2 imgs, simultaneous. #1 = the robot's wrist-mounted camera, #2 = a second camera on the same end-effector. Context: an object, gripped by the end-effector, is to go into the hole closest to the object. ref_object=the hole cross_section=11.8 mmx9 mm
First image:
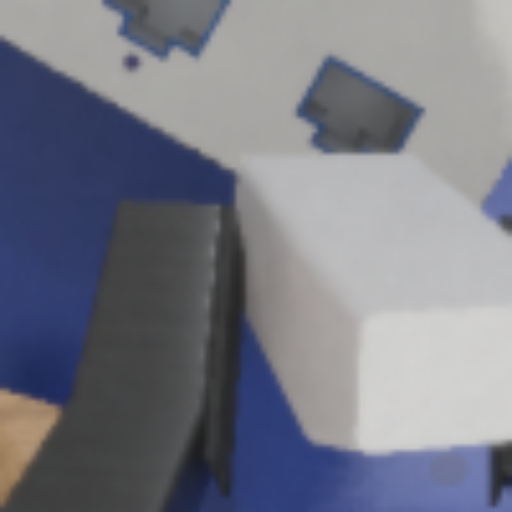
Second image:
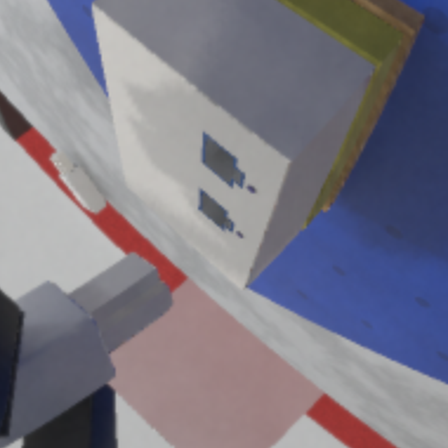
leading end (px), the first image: [294, 186]
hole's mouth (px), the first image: [359, 111]
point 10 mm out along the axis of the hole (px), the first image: [361, 124]
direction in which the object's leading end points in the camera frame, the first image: [-0.28, -0.20, 0.94]
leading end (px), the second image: [151, 281]
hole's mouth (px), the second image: [218, 160]
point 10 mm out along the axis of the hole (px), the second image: [180, 196]
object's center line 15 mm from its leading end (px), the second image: [83, 328]
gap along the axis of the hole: 24 mm
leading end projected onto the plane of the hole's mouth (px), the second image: [245, 193]
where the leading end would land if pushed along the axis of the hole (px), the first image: [299, 146]

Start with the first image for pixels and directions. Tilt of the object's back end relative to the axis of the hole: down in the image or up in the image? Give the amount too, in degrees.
4.0° down

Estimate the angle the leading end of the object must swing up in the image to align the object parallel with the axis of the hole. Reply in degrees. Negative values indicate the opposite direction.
-4.0

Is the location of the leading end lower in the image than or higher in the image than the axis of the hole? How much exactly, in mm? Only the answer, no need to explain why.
4 mm lower

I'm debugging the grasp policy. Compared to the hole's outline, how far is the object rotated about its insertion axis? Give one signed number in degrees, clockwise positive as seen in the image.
-28.5°

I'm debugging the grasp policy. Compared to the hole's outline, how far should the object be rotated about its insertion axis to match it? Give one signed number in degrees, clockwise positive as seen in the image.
28.5°

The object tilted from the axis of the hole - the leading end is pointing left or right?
left

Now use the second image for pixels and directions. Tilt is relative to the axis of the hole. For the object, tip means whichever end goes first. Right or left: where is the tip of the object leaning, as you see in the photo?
right
